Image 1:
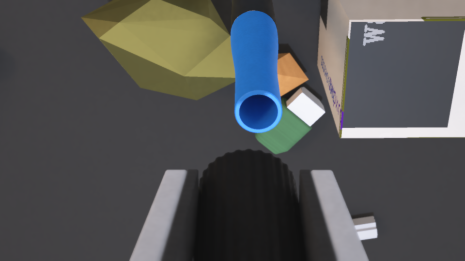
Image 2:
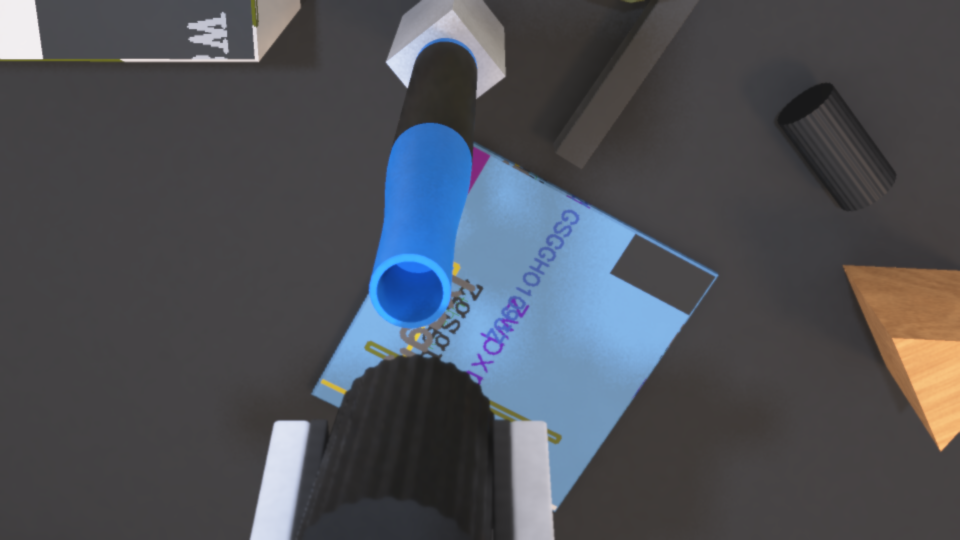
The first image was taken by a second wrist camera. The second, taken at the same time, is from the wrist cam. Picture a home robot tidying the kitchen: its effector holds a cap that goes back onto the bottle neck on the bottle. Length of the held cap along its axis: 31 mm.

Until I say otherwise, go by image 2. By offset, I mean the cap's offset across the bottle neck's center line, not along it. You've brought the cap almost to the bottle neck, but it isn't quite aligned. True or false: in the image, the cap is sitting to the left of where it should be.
False

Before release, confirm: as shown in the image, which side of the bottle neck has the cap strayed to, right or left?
Right

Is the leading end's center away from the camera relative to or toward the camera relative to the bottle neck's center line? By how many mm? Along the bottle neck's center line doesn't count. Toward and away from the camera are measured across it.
away, 1 mm

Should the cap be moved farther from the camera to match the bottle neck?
No

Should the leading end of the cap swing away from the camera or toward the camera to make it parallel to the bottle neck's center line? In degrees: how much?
toward, 5°
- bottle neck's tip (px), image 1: [258, 112]
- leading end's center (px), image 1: [247, 188]
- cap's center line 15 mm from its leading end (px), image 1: [249, 249]
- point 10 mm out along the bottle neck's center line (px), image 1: [259, 133]
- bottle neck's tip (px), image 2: [409, 292]
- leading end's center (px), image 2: [416, 428]
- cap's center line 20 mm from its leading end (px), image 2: [399, 521]
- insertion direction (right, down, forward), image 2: [0.01, -0.38, 0.92]
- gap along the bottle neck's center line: 33 mm
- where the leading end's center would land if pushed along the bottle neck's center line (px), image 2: [431, 301]
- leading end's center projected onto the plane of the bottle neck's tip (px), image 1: [245, 107]

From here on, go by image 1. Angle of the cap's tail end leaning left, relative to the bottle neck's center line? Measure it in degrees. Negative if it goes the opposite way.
-1
